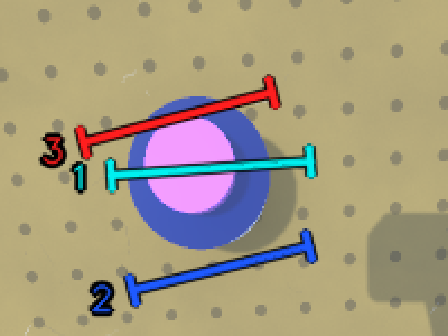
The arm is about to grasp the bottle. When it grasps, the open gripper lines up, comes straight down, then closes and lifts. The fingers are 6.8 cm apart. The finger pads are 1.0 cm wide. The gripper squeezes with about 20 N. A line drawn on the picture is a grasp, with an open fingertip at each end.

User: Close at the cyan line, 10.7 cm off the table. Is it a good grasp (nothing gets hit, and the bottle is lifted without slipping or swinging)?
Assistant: Yes
